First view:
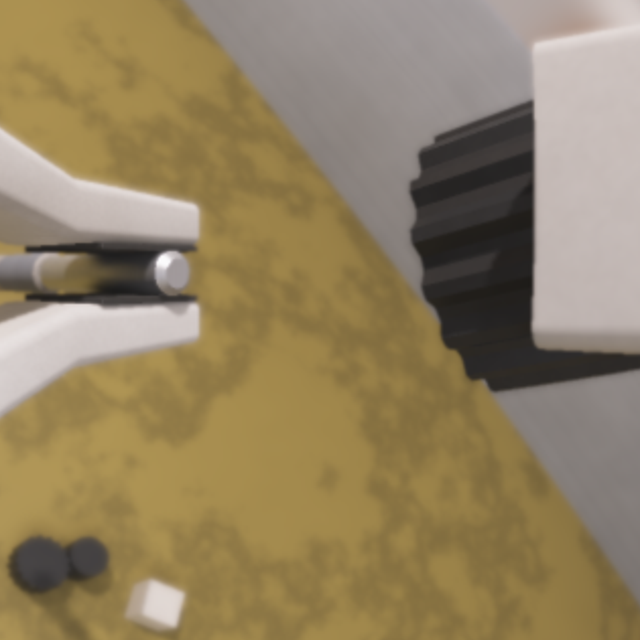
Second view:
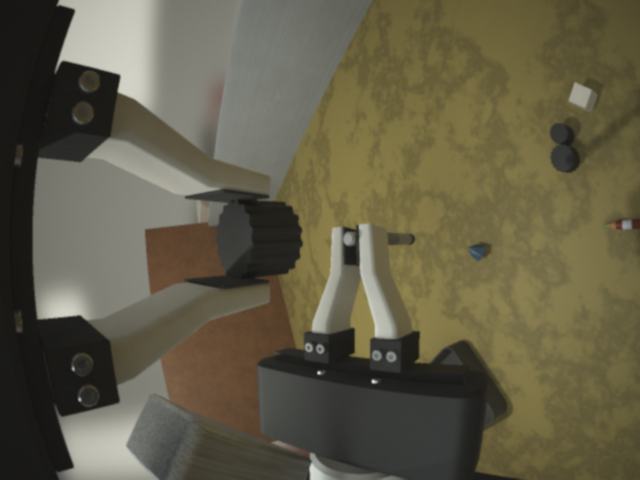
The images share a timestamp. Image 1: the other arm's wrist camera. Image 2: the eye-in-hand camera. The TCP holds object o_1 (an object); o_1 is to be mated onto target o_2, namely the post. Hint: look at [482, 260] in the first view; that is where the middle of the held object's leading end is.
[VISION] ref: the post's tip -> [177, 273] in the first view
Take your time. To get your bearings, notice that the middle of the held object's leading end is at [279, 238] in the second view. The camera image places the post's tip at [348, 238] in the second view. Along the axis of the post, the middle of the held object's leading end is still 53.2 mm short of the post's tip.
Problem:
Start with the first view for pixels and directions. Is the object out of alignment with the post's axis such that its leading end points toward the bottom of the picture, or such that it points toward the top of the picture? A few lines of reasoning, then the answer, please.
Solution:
Leading end at [482, 260]
10 mm back along its center line: [563, 239]
If it were straight, that would be at [565, 259]
The difference has a component of 20.2 px toward the top of the picture
At about 9.41 px/mm, that's 20.2 / 9.41 = 2.1 mm
Its back end leans asin(2.1 / 10) = 12° that way, so its leading end points toward the bottom of the picture
So: Down
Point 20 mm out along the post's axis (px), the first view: [265, 273]
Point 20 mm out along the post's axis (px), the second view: [327, 238]
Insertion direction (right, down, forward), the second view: [0.57, 0.00, 0.82]
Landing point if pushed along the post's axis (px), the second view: [345, 238]
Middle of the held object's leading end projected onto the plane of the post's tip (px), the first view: [178, 264]
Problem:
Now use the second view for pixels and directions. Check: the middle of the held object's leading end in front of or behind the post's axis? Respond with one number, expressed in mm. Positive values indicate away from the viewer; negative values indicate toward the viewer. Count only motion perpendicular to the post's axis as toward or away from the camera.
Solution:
1.5
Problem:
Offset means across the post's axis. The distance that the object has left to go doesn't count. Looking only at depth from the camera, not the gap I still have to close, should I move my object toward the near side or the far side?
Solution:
Toward the near side.
